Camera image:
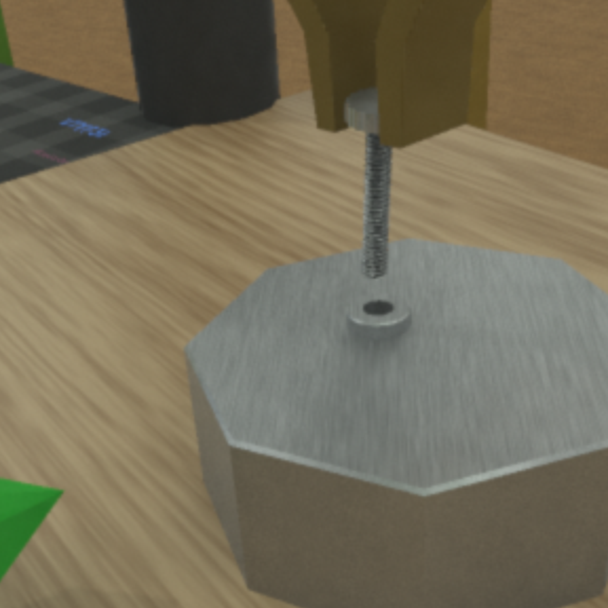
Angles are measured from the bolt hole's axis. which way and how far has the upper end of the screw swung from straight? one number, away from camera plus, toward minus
-5°
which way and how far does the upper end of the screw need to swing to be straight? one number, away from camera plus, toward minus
+5°
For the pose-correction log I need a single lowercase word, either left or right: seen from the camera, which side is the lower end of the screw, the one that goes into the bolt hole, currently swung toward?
left
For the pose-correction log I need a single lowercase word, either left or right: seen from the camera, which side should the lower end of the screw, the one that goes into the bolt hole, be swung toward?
right
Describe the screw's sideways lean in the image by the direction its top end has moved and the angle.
Right, 3°
